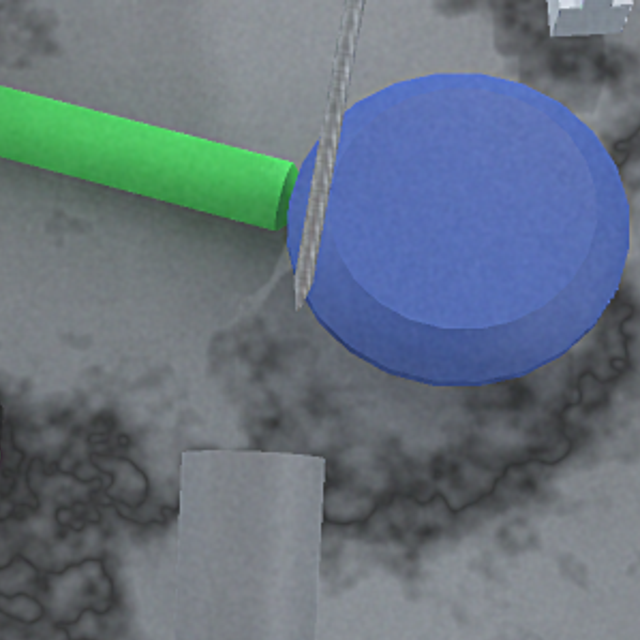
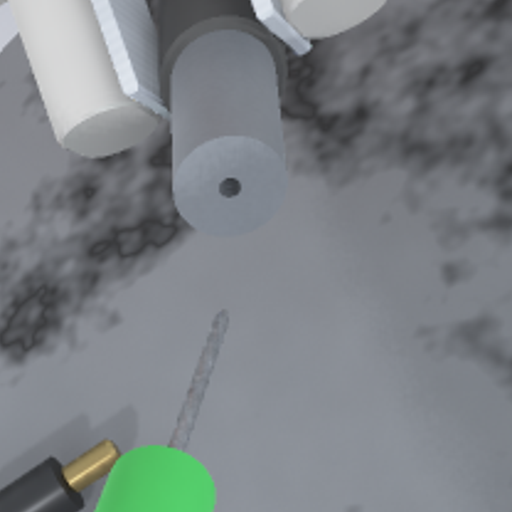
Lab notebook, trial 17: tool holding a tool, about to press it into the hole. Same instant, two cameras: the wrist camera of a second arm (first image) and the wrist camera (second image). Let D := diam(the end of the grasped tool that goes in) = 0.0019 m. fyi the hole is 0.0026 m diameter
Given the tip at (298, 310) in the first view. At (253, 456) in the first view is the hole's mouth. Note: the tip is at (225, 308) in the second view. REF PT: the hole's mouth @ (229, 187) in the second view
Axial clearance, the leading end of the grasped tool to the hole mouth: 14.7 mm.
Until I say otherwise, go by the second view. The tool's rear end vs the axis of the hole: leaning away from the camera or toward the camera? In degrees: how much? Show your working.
Tip at (225, 308)
30 mm back along its center line: (172, 460)
If it were straight, that would be at (235, 493)
The difference has a component of 31.2 px toward the camera
At about 7.1 px/mm, that's 31.2 / 7.1 = 4.4 mm
Its rear end leans asin(4.4 / 30) = 8° that way, so its tip points away from the camera
So: 8° toward
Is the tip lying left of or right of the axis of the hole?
left
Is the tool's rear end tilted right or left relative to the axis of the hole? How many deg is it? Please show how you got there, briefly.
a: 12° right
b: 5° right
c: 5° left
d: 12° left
Tip at (225, 308)
30 mm back along its center line: (172, 460)
If it were straight, that would be at (235, 493)
The difference has a component of 60.4 px left
At about 9.92 px/mm, that's 60.4 / 9.92 = 6.1 mm
Its rear end leans asin(6.1 / 30) = 12° that way, so its tip points right
So: d
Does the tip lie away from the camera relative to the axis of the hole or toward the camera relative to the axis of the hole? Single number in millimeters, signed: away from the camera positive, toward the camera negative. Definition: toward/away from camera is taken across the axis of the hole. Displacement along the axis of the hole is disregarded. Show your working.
The second view: tip at (225, 308), hole at (229, 187)
The first view: tip at (298, 310), hole at (253, 456)
Let g be the gap along the axis, d the offset away from the second view's camera, and s the offset to the right in the second view
s ≈ -1.3 mm
In the second view it looks 13.2 mm out along the axis: 0.55 g + 0.84 d + 0.01 s = 13.2
In the first view it looks 14.3 mm out along the axis: 1.0 g - 0.06 d - 0.03 s = 14.3
Solving: g = 14.6 mm, d = 6.2 mm
So: 6.2
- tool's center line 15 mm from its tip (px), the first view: (327, 148)
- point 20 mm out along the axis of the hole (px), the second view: (236, 292)
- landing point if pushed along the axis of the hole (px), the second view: (221, 233)
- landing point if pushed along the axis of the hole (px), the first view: (290, 461)
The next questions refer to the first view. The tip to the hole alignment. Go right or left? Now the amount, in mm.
3.6 mm left
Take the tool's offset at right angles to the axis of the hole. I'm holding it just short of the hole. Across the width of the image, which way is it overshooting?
To the right.
